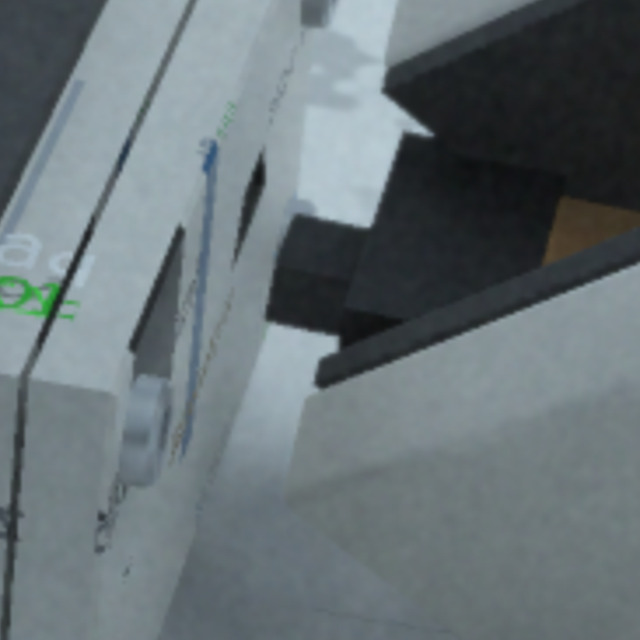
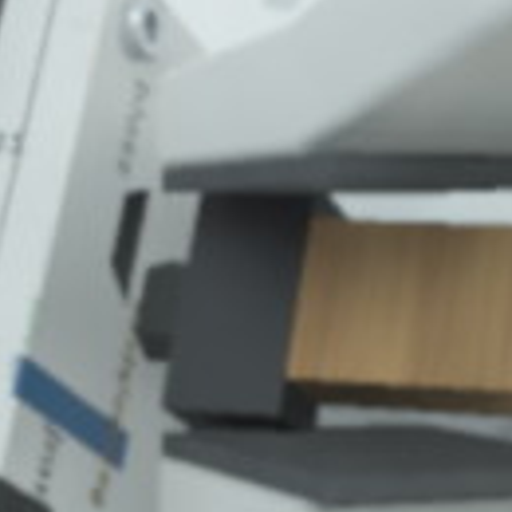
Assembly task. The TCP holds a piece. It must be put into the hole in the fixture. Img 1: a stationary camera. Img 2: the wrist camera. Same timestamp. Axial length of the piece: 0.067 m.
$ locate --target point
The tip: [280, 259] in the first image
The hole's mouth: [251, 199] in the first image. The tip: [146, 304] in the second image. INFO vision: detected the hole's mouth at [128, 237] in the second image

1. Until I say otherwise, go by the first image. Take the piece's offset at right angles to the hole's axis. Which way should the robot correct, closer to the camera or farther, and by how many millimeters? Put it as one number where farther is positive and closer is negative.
+5 mm
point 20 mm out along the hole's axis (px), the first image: [580, 253]
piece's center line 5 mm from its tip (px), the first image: [363, 276]
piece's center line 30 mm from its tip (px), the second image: [491, 320]
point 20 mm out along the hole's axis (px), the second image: [345, 238]
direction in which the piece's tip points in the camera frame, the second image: [-0.93, -0.03, 0.37]
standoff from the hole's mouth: 3 mm
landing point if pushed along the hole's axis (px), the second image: [115, 303]
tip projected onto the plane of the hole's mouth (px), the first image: [232, 251]

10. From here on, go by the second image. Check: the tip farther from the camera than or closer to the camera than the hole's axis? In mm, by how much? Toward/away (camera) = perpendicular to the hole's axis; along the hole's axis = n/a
closer, 2 mm

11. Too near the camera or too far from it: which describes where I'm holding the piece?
Too near the camera.

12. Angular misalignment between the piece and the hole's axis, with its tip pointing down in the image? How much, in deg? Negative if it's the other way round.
-1.4

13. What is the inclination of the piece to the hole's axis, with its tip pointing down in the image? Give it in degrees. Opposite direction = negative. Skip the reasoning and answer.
-1.4
